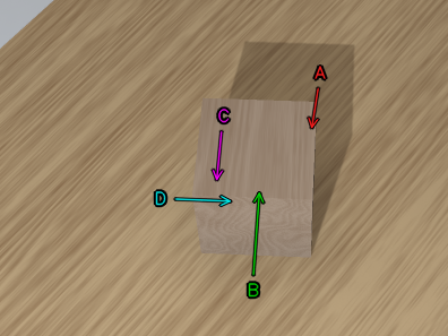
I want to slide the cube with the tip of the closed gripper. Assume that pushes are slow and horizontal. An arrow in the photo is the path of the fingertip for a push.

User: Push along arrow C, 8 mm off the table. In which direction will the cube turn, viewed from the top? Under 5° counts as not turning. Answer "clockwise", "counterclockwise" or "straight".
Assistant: counterclockwise
